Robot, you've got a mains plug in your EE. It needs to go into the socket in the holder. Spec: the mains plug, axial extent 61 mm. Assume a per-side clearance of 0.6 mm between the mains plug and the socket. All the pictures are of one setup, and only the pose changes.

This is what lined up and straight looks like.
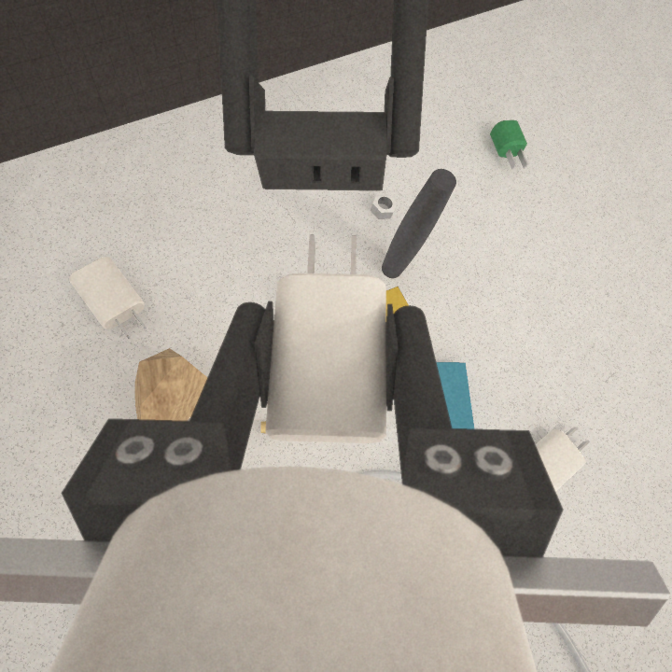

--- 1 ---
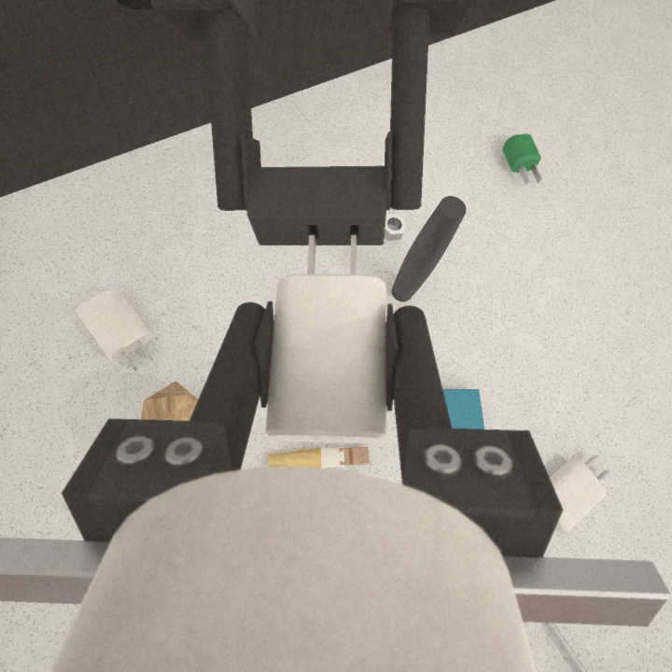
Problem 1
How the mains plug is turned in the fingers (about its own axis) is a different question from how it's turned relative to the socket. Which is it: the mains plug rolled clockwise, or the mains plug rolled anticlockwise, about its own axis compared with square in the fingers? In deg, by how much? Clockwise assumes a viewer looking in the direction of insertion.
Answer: 2° anticlockwise
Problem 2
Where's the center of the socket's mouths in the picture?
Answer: (333, 232)

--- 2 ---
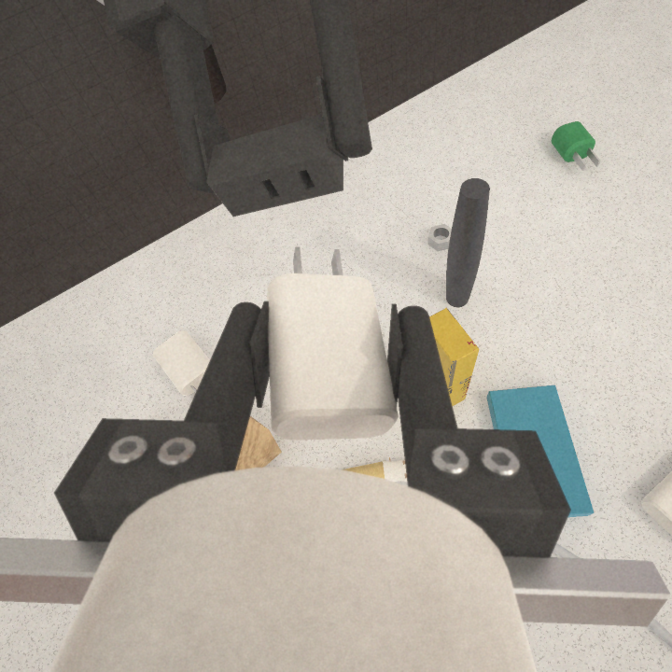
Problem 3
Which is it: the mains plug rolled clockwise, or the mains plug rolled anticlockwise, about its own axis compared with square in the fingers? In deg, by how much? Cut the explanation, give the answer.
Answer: 11° clockwise
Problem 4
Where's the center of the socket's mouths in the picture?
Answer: (288, 184)

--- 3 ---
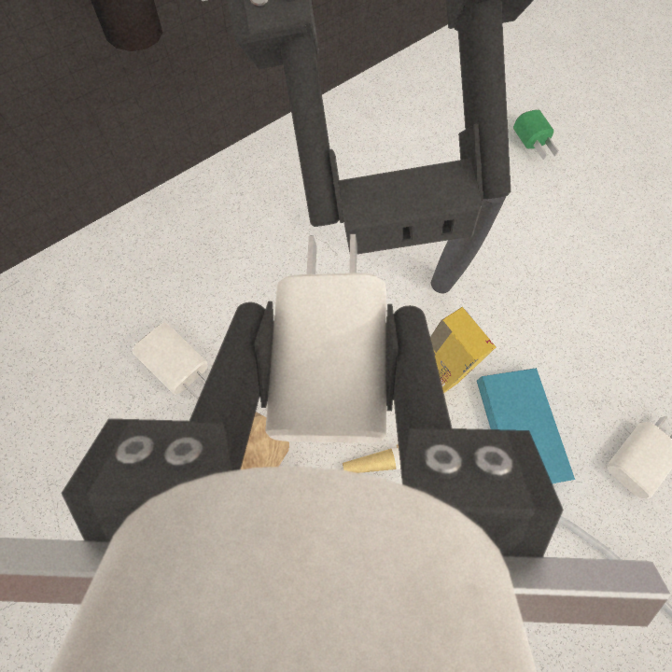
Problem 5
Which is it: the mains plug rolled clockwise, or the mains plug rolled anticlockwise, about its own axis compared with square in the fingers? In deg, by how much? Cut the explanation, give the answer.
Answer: 6° anticlockwise
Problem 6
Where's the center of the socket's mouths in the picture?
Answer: (427, 230)

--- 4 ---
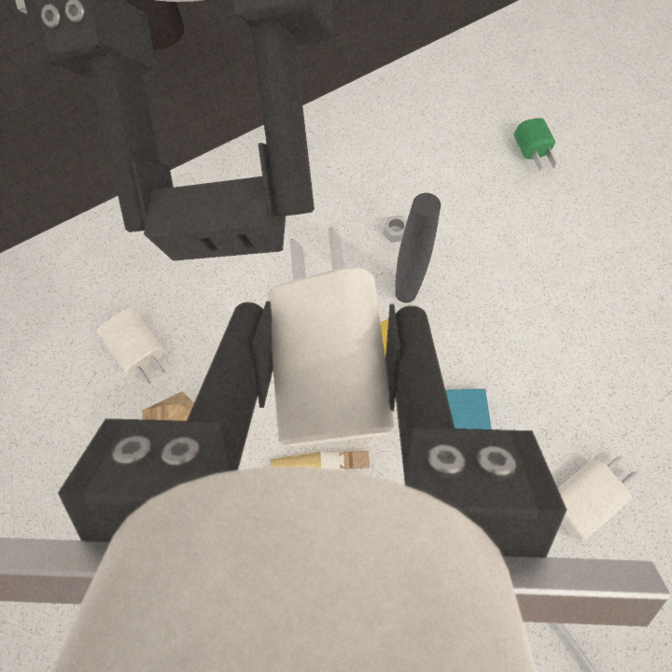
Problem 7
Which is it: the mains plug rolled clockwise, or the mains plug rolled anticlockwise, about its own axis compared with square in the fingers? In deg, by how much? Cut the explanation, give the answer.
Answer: 21° anticlockwise
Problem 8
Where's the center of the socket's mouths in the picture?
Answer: (227, 243)

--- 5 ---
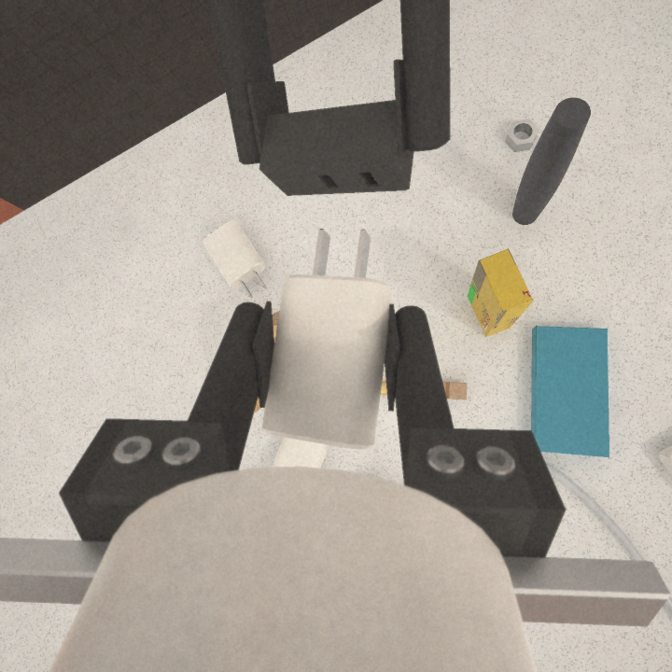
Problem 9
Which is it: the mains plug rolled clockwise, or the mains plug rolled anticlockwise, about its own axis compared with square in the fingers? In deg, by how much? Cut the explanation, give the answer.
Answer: 17° anticlockwise
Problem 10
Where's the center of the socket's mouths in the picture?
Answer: (348, 180)

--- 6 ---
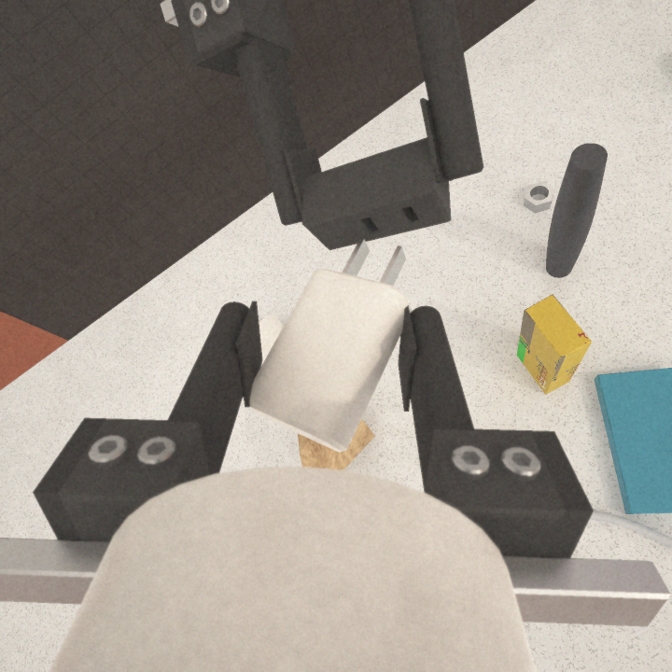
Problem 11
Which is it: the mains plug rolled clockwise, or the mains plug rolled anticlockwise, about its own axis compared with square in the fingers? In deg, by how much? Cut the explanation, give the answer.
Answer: 20° anticlockwise
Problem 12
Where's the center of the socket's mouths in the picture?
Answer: (389, 220)

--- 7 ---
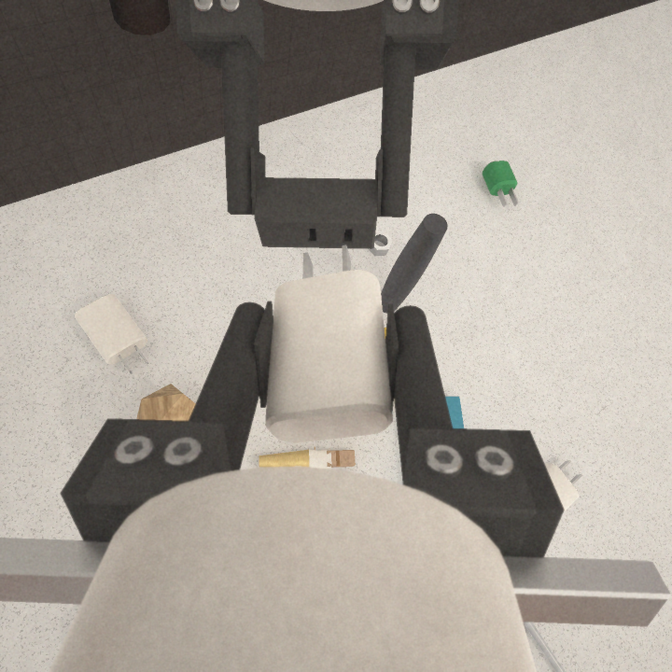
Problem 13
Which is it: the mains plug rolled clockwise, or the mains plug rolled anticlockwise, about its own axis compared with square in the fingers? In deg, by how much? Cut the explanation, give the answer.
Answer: 13° anticlockwise
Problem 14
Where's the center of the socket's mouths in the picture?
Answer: (330, 235)
